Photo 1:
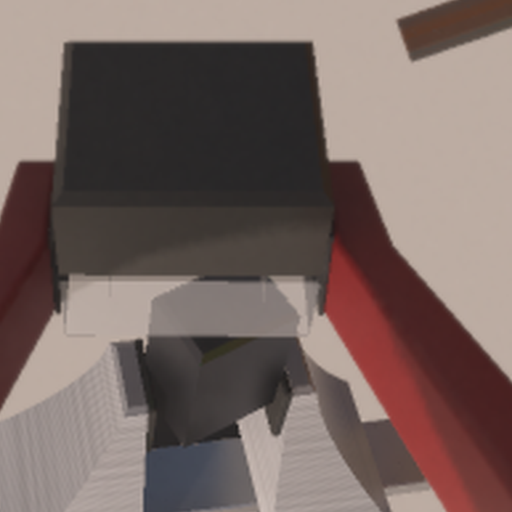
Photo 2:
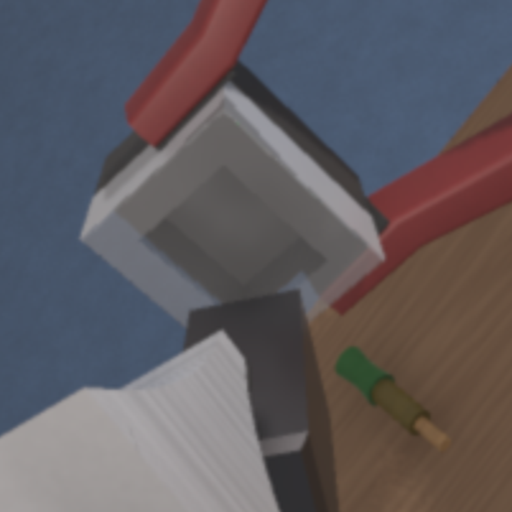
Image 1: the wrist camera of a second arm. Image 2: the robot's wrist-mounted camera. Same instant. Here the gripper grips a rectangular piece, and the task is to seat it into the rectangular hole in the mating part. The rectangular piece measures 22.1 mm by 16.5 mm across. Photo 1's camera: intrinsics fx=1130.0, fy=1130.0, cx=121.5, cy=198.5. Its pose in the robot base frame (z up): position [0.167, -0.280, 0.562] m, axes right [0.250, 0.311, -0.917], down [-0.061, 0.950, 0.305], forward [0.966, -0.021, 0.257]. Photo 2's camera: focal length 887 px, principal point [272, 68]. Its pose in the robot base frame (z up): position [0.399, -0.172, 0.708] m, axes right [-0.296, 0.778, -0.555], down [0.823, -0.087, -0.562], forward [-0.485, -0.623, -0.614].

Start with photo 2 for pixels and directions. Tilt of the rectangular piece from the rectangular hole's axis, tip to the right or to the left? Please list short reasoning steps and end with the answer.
Tip at [261, 359]
10 mm back along its center line: [260, 401]
If it were straight, that would be at [263, 404]
The difference has a component of 3.3 px to the left
At about 7.18 px/mm, that's 3.3 / 7.18 = 0.5 mm
Its tail end leans asin(0.5 / 10) = 3° that way, so its tip points to the right
=> right
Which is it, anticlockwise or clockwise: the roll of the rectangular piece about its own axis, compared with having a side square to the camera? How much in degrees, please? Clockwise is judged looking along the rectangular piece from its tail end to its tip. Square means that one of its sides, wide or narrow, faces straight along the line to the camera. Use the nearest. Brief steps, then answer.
Across its tip, its midline runs from [215, 367] to [307, 350]
Square to the camera, that would run from [214, 358] to [308, 359]
So it's rolled about 14° anticlockwise
=> 14° anticlockwise
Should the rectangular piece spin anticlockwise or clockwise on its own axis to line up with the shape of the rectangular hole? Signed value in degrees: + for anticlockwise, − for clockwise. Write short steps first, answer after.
Across its tip, its midline runs from [215, 367] to [307, 350]
Matched to the rectangular hole, that would run from [227, 386] to [295, 330]
So it's rolled about 31° clockwise
=> 31
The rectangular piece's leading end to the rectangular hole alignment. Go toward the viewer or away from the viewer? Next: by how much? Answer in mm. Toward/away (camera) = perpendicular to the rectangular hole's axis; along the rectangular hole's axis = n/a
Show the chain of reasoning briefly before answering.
Photo 2: tip at [261, 359], rectangular hole at [234, 251]
Photo 1: tip at [227, 303], rectangular hole at [185, 253]
Let g be the gap along the axis, d the offset away from photo 2's camera, and s the offset to the right in photo 2
s ≈ 3.7 mm
In photo 2 it looks 16.0 mm out along the axis: 0.51 g + 0.86 d - 0.02 s = 16.0
In photo 1 it looks 8.8 mm out along the axis: 0.6 g - 0.57 d + 0.57 s = 8.8
Solving: g = 18.5 mm, d = 7.7 mm
=> 7.7 mm toward
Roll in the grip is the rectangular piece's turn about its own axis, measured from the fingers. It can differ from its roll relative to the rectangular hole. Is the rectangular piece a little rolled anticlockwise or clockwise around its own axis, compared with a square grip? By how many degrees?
21° clockwise
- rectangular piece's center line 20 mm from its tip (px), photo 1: [215, 361]
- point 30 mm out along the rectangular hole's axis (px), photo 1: [181, 348]
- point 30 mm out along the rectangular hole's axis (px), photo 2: [235, 366]
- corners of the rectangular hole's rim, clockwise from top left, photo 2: [138, 240], [223, 164], [328, 261], [244, 331]
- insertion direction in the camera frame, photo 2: [-0.05, -0.32, 0.94]
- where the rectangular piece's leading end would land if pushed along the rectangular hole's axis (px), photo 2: [257, 289]
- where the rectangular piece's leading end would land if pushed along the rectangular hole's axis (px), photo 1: [232, 242]
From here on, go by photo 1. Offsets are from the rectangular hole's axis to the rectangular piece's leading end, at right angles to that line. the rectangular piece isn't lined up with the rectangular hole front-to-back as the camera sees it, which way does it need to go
forward, toward the camera
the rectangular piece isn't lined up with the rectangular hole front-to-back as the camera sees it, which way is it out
back, away from the camera
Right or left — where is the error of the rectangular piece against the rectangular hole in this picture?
Right
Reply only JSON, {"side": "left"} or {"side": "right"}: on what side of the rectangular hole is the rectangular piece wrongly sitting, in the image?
{"side": "right"}
